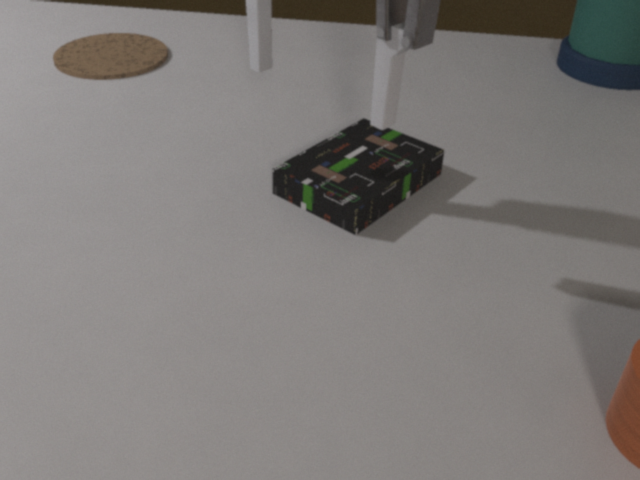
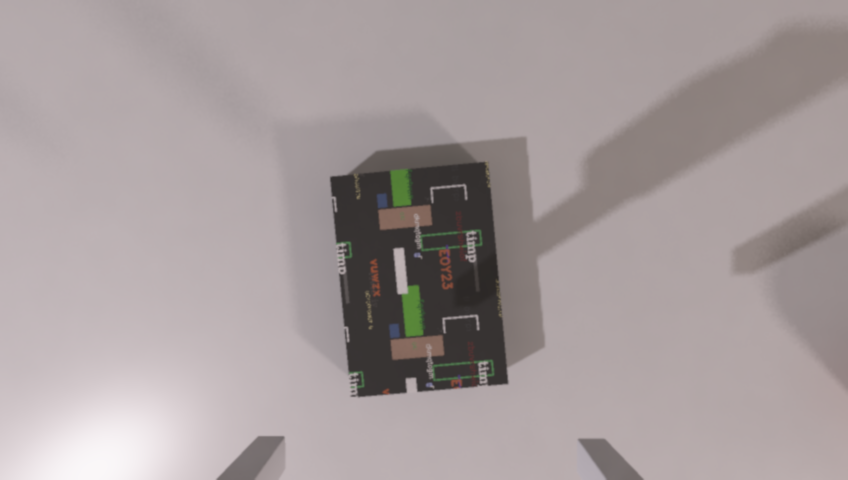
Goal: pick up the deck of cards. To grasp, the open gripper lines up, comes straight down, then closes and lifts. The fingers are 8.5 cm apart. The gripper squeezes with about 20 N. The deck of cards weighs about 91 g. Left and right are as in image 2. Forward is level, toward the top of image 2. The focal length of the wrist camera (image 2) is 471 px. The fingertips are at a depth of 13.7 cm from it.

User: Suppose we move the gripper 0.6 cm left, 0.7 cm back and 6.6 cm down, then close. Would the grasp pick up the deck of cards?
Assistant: No.

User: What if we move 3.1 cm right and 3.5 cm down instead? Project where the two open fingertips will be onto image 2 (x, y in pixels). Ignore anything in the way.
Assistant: [399, 409] and [633, 410]

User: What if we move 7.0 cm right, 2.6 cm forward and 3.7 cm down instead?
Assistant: [504, 335] and [737, 337]

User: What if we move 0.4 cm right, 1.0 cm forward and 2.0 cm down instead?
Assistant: [316, 394] and [572, 396]

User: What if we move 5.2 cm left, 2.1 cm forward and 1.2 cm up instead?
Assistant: [78, 394] and [395, 396]
